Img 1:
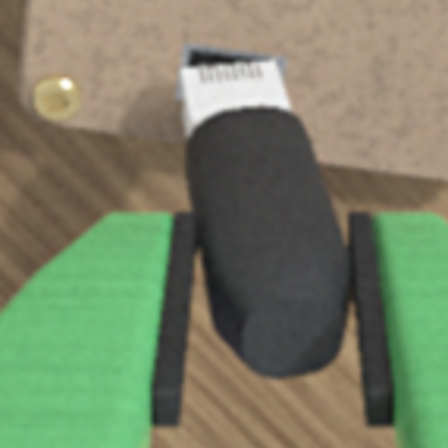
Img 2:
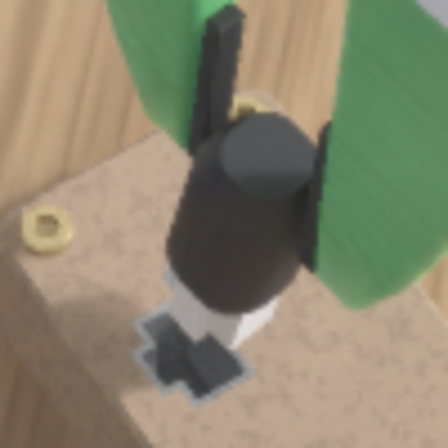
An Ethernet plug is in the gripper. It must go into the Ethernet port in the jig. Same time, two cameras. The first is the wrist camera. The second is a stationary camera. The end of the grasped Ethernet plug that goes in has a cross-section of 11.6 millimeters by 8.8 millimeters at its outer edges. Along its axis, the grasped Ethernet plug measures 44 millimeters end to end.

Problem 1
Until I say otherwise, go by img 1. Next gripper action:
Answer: Tilt the Ethernet plug's back end 10.3 degrees left, pivoting on its tip. Roll it 9.3 degrees clockwise, as seen from its back end. Move the Ethernet plug 3 mm away from the camera. Then push it straight in.
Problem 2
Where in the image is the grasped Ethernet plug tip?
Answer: (228, 86)
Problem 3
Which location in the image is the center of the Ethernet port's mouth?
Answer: (231, 78)
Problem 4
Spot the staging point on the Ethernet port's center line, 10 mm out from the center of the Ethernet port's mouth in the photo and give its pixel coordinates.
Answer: (228, 119)
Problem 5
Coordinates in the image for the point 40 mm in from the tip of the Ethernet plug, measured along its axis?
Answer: (285, 306)
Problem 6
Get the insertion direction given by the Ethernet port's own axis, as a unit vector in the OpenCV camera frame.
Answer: [0.01, -0.39, 0.92]
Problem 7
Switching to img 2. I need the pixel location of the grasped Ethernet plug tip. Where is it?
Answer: (216, 299)
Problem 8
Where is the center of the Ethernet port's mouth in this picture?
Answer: (193, 348)
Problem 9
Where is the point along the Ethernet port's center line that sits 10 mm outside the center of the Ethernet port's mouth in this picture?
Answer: (195, 306)
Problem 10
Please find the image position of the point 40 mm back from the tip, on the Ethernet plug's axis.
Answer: (263, 171)
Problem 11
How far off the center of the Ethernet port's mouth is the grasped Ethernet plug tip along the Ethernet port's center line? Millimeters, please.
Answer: 8 mm
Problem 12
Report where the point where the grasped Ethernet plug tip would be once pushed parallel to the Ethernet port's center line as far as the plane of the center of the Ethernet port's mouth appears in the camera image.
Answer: (214, 332)
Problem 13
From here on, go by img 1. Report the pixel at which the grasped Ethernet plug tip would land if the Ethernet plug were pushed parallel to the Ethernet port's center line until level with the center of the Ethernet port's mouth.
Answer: (230, 56)
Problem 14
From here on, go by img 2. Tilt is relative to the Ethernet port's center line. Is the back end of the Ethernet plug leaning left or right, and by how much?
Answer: Right, 6.2°
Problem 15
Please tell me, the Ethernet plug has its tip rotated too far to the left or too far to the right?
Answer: Too far to the left.
